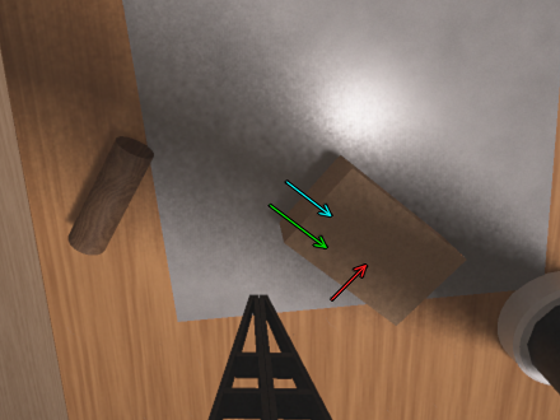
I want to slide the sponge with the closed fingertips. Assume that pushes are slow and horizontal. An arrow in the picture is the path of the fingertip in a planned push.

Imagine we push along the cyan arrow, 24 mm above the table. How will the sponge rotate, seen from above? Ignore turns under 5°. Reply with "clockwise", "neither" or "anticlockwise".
neither
